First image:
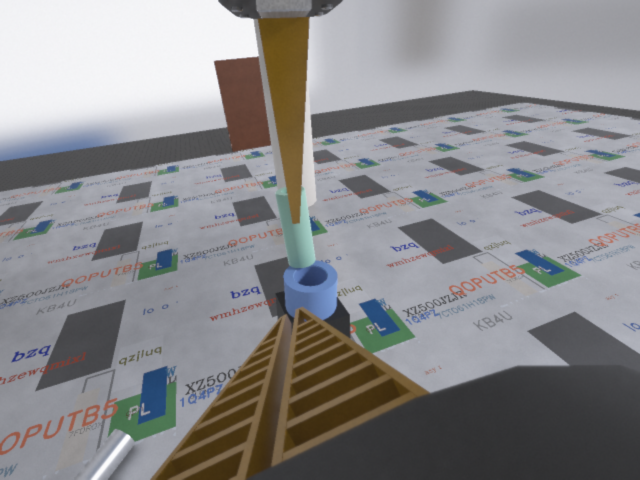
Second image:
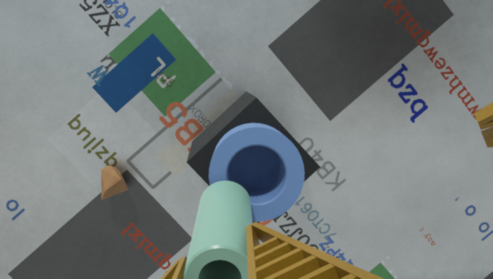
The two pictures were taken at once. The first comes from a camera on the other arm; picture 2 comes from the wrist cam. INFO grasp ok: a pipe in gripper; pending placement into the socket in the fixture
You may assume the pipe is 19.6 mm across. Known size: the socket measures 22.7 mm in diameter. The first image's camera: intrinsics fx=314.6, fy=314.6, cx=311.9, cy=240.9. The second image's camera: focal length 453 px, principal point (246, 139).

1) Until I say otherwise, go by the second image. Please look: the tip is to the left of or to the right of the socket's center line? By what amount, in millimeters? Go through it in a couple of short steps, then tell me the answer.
Tip at (225, 205), socket at (256, 175)
Gap along the axis ≈ 1.5 mm
Pushed straight in, it lands at (225, 204)
Its miss has a component of 31.3 px to the left
Scale that way ≈ 2.6 px/mm
Offset = 31.3 / 2.6 = 12.0 mm
=> 12.0 mm left
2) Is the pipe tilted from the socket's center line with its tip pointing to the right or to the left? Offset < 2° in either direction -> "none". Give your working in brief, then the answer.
Tip at (225, 205)
50 mm back along its center line: (220, 272)
If it were straight, that would be at (222, 249)
The difference has a component of 1.7 px to the left
At about 3.66 px/mm, that's 1.7 / 3.66 = 0.5 mm
Its tail end leans asin(0.5 / 50) = 1° that way, so its tip points to the right
=> none
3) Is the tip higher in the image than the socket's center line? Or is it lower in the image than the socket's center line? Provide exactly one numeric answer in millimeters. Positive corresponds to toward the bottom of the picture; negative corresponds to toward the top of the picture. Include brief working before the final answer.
Tip at (225, 205), socket at (256, 175)
Gap along the axis ≈ 1.5 mm
Pushed straight in, it lands at (225, 204)
Its miss has a component of 28.9 px toward the bottom of the picture
Scale that way ≈ 2.56 px/mm
Offset = 28.9 / 2.56 = 11.3 mm
=> 11.3
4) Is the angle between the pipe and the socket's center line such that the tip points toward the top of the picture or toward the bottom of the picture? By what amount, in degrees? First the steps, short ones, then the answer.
Tip at (225, 205)
50 mm back along its center line: (220, 272)
If it were straight, that would be at (222, 249)
The difference has a component of 23.7 px toward the bottom of the picture
At about 3.54 px/mm, that's 23.7 / 3.54 = 6.7 mm
Its tail end leans asin(6.7 / 50) = 8° that way, so its tip points toward the top of the picture
=> 8° up
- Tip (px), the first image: (302, 260)
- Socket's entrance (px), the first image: (310, 275)
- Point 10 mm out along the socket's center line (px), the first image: (310, 263)
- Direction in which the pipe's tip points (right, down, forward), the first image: [0.13, 0.88, 0.46]
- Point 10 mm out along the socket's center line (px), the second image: (258, 179)
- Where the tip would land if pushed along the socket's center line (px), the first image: (302, 262)
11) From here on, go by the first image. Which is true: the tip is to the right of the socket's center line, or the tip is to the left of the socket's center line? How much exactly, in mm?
5.7 mm left
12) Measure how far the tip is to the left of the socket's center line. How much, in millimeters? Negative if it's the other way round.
5.7
